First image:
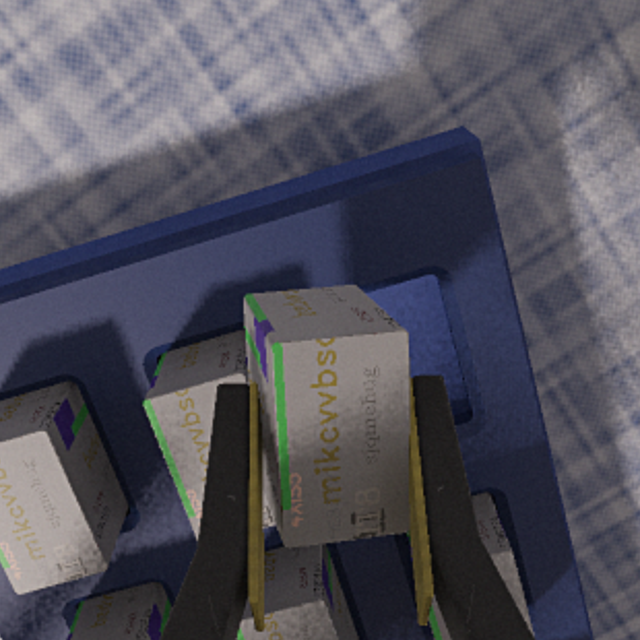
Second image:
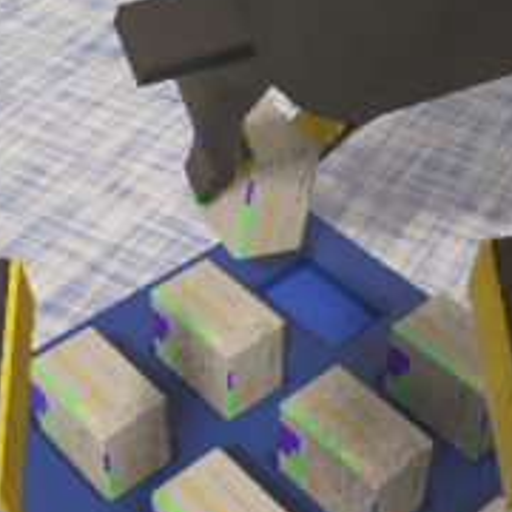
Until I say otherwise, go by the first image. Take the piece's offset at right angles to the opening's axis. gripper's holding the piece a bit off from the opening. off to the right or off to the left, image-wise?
to the left
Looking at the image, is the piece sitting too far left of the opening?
Yes
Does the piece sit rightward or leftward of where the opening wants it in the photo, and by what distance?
Leftward, 16.0 mm
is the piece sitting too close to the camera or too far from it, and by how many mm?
too close to the camera, 10.0 mm
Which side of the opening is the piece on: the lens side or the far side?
the lens side
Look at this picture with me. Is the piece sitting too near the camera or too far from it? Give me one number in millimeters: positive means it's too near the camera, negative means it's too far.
+10.0 mm
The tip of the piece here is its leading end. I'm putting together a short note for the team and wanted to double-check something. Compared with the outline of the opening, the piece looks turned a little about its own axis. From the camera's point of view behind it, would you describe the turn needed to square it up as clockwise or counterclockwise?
Counterclockwise
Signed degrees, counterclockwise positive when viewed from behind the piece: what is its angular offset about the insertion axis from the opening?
-14.5
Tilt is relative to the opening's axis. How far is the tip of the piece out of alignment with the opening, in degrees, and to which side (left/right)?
11.0 degrees, left
